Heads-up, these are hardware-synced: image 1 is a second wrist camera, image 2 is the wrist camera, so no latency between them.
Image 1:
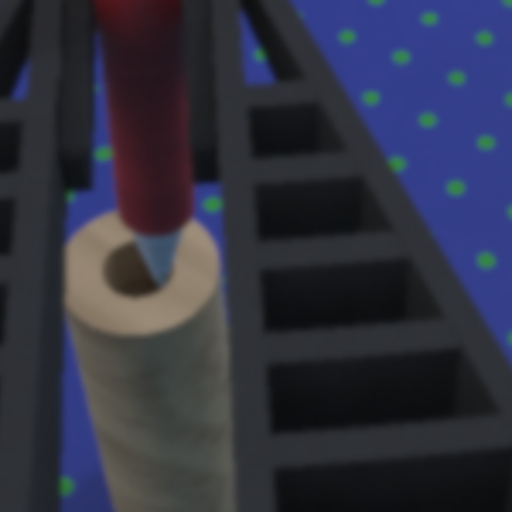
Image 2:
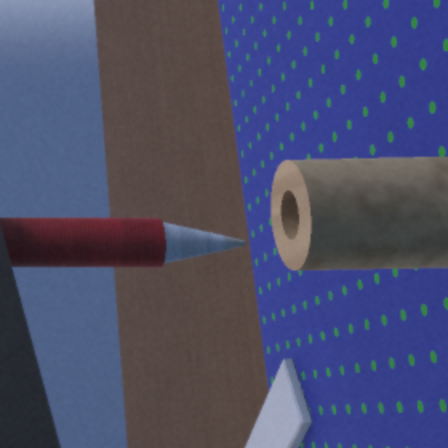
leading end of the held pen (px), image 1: [162, 284]
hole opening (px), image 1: [138, 268]
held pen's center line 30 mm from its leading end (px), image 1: [146, 82]
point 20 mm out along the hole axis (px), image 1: [117, 149]
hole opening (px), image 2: [289, 214]
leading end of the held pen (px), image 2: [244, 243]
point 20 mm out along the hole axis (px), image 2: [163, 217]
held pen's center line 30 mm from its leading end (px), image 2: [43, 242]
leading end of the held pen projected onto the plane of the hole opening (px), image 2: [314, 241]
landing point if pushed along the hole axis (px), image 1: [171, 341]
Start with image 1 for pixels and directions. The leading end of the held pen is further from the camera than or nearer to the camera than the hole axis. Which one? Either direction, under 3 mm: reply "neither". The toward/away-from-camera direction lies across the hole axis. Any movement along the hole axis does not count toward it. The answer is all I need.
nearer
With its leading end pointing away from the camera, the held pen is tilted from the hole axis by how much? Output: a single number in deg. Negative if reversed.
1.2
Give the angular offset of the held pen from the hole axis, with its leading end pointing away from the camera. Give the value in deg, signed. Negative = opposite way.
1.2
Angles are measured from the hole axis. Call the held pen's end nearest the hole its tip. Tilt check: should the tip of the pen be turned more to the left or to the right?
right
